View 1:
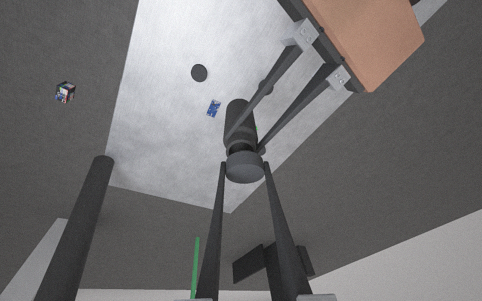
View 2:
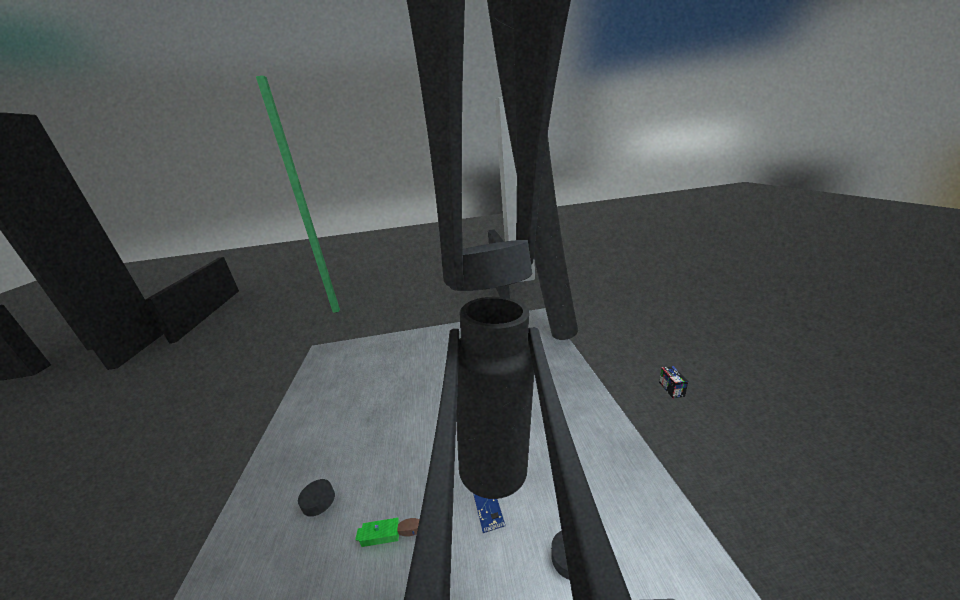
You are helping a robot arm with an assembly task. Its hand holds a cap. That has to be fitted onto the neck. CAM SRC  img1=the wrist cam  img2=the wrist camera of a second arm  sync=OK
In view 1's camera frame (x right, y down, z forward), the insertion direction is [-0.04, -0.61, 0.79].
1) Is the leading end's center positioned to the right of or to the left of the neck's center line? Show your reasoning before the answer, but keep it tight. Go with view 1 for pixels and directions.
Leading end at [244, 162], neck at [241, 152]
Gap along the axis ≈ 16.1 mm
Pushed straight on, it lands at [243, 152]
Its miss has a component of 2.7 px to the right
Scale that way ≈ 0.93 px/mm
Offset = 2.7 / 0.93 = 2.9 mm
So: right
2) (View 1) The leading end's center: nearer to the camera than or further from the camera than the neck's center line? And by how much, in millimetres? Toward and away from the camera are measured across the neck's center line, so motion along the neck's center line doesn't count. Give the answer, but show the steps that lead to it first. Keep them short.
View 1: leading end at [244, 162], neck at [241, 152]
View 2: leading end at [491, 280], neck at [494, 310]
Let g be the gap along the axis, d the offset away from view 1's camera, and s the offset to the right in view 1
s ≈ 3.0 mm
In view 1 it looks 9.4 mm out along the axis: 0.61 g + 0.79 d - 0.01 s = 9.4
In view 2 it looks 13.3 mm out along the axis: 0.9 g + 0.31 d - 0.32 s = 13.3
Solving: g = 16.0 mm, d = -0.4 mm
So: 0.4 mm nearer
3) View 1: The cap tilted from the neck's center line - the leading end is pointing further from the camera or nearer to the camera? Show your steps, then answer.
Leading end at [244, 162]
10 mm back along its center line: [244, 170]
If it were straight, that would be at [244, 168]
The difference has a component of 1.9 px further from the camera
At about 0.76 px/mm, that's 1.9 / 0.76 = 2.5 mm
Its rear end leans asin(2.5 / 10) = 14° that way, so its leading end points nearer to the camera
So: nearer
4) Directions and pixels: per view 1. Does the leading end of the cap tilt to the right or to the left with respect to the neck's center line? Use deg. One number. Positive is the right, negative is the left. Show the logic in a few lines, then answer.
Leading end at [244, 162]
10 mm back along its center line: [244, 170]
If it were straight, that would be at [244, 168]
The difference has a component of 0.2 px to the left
At about 1.04 px/mm, that's 0.2 / 1.04 = 0.2 mm
Its rear end leans asin(0.2 / 10) = 1° that way, so its leading end points to the right
So: +1
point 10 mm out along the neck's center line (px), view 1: [241, 158]
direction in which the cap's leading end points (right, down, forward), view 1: [-0.03, -0.79, 0.61]
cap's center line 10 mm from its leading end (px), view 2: [487, 258]
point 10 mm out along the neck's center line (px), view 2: [494, 290]
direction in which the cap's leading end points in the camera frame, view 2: [0.17, 0.96, 0.24]
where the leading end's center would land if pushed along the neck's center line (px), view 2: [490, 312]
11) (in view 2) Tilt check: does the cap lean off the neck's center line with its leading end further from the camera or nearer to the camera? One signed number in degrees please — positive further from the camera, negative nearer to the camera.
-11
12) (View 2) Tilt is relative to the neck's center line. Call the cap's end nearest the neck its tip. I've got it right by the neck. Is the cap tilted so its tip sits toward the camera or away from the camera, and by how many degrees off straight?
Tip toward the camera, 11°
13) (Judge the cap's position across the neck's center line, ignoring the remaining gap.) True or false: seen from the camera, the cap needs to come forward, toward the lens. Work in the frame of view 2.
False
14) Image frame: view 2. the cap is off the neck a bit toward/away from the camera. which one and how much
toward, 2.5 mm
